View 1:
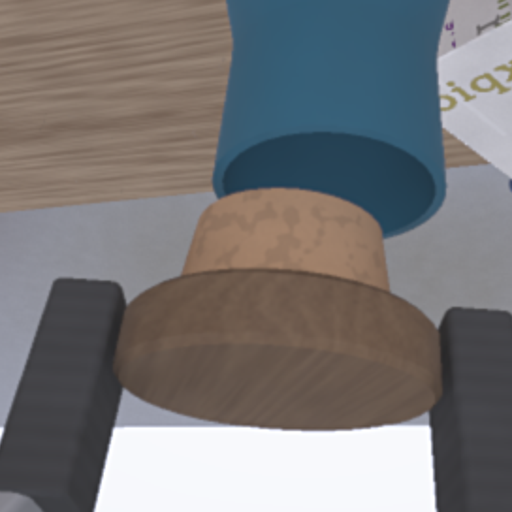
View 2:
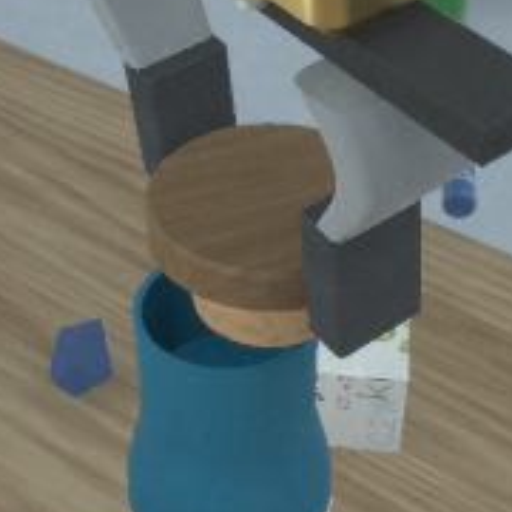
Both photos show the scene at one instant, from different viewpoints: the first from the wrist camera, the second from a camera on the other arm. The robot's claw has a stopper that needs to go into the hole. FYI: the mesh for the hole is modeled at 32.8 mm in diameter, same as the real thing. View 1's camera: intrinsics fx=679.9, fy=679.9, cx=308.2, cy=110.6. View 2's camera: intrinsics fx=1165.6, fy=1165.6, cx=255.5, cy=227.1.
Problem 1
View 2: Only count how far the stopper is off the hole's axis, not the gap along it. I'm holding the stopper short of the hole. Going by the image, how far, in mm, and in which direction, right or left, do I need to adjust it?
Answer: 8.4 mm, left

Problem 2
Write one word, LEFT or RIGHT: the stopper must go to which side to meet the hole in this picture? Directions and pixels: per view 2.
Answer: LEFT

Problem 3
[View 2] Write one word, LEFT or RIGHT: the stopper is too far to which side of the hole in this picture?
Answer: RIGHT

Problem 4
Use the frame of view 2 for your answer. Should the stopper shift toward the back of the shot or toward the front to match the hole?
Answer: Toward the back
